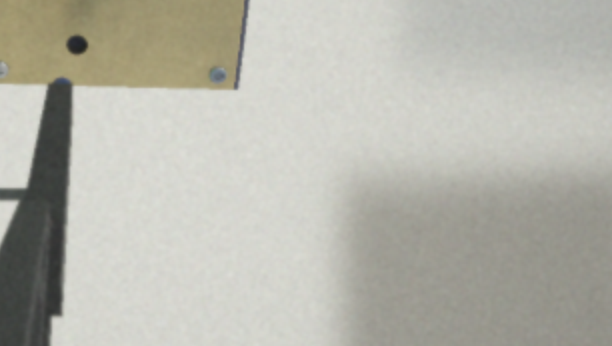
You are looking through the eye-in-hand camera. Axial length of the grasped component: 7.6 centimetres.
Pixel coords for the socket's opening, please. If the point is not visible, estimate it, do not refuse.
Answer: x=77, y=45
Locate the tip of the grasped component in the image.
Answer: x=62, y=84
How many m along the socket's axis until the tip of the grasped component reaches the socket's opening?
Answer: 0.0179 m
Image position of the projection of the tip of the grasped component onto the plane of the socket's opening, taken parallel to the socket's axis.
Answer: x=65, y=55
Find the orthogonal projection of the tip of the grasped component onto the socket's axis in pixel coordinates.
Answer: x=74, y=73
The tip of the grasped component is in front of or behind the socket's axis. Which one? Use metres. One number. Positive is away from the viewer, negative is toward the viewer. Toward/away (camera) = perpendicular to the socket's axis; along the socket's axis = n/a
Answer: 0.0036
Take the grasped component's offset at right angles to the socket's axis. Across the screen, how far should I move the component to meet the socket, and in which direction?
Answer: 2.9 mm to the right
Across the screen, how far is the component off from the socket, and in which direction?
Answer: 2.9 mm to the left
